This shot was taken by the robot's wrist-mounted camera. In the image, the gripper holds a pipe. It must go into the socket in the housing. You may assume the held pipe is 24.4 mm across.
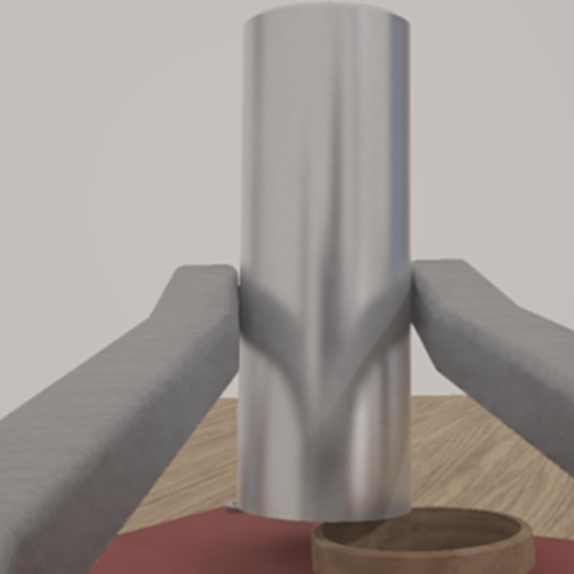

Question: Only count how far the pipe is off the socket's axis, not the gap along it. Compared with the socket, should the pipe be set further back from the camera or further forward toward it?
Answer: Further forward
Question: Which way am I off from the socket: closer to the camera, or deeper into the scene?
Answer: Deeper into the scene.
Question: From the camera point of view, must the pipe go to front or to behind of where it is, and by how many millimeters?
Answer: To front, 9.0 mm
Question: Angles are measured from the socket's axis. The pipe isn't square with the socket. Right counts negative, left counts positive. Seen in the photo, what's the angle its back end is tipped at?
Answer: -4°
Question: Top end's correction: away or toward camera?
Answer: toward
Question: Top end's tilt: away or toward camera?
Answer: away
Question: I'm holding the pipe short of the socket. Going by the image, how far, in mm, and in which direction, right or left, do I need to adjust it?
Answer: 12.8 mm, right
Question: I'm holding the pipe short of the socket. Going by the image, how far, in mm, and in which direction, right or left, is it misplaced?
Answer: 12.8 mm, left
